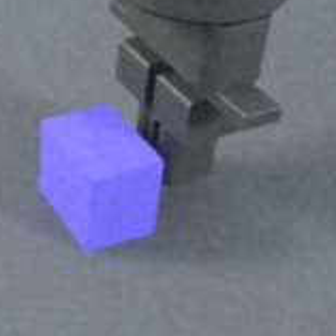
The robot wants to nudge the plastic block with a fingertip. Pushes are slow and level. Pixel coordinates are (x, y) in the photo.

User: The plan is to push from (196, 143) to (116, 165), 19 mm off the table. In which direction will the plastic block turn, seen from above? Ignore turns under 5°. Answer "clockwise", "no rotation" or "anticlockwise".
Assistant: no rotation

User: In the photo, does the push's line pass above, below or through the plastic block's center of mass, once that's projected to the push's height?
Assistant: Through it

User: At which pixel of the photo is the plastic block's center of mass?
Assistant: (98, 176)
